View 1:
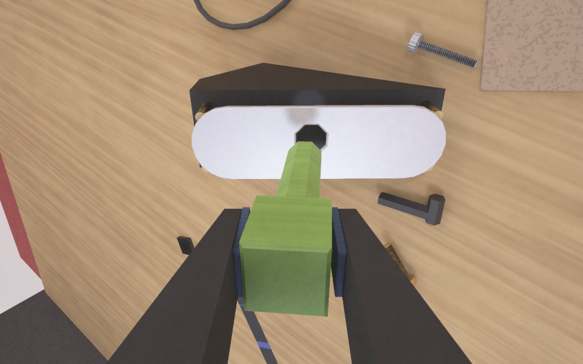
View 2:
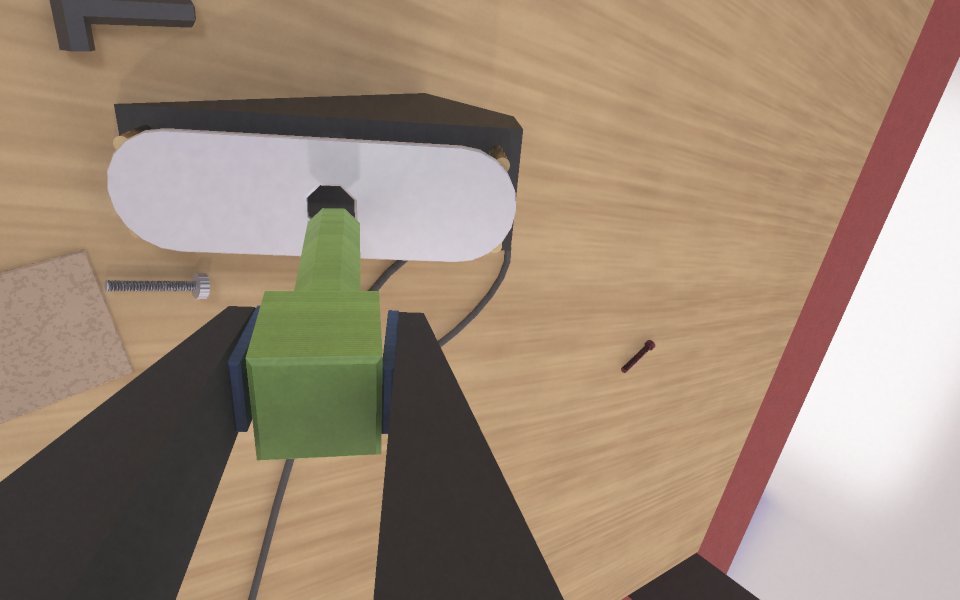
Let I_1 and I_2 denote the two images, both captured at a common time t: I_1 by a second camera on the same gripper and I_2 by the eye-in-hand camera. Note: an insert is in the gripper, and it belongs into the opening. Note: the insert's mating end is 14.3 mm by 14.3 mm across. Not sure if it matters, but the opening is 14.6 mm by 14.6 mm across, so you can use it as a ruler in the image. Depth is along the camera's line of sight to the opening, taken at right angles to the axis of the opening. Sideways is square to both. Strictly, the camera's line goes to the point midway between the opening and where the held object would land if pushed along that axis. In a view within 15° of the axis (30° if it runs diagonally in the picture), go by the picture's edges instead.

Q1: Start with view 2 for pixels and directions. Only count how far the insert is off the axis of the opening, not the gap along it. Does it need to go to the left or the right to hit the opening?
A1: left

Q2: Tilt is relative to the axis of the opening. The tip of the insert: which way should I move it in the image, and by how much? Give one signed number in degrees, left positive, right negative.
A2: -5.7°

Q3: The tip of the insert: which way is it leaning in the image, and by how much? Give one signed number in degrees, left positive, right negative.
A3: 5.7°

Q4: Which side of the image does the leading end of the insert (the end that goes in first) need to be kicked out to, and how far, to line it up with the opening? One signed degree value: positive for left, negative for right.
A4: -5.7°
